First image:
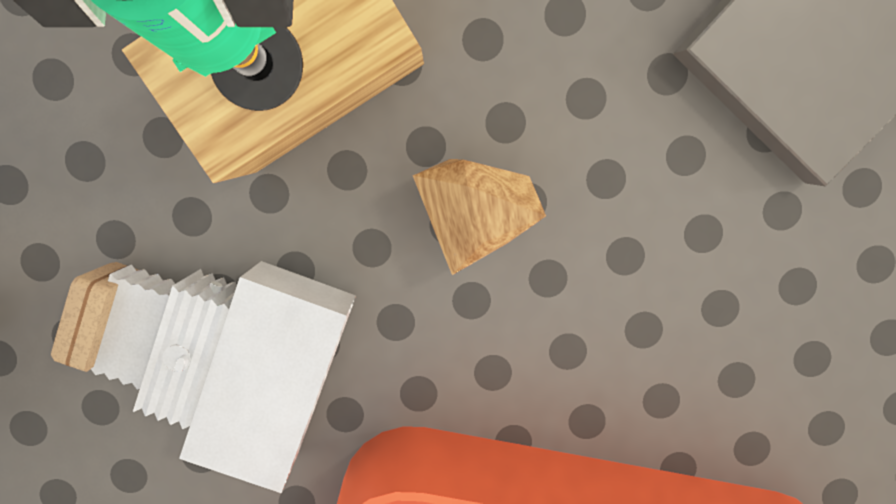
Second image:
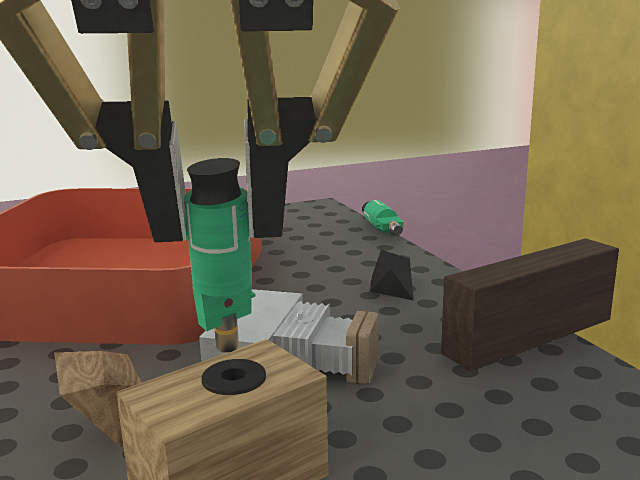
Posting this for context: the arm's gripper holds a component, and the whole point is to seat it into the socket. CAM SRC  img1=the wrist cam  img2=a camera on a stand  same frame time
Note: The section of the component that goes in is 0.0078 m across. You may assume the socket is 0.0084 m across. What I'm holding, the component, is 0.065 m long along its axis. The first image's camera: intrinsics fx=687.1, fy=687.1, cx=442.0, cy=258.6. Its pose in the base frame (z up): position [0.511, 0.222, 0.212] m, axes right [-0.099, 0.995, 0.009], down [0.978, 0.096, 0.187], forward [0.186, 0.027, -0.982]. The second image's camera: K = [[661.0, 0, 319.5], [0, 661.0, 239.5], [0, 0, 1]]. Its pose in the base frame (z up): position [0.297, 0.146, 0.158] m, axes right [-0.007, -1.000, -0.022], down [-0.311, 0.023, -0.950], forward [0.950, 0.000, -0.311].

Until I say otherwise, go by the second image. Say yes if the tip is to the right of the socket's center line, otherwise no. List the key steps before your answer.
Tip at (227, 346), socket at (233, 373)
Gap along the axis ≈ 10.8 mm
Pushed straight in, it lands at (229, 373)
Its miss has a component of 4.2 px left
Scale that way ≈ 2.91 px/mm
Offset = 4.2 / 2.91 = 1.4 mm
=> No

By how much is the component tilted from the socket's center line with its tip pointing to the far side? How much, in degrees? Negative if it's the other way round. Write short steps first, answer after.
If it were straight, the component would be seen about 63° from end-on
It's seen about 54° from end-on
Its rear end leans 63 - 54 = 9° to the near side, so its tip points to the far side
=> 9
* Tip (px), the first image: (248, 58)
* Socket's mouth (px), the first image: (254, 62)
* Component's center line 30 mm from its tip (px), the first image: (201, 13)
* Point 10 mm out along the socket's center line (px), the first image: (243, 58)
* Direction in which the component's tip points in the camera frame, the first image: [0.00, -0.02, 1.00]
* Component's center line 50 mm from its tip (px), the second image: (217, 213)
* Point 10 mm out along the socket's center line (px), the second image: (231, 347)
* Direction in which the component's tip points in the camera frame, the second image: [0.00, 0.89, 0.46]
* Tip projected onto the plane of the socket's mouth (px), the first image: (261, 62)

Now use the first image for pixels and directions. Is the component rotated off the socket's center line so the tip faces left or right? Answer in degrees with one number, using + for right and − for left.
0
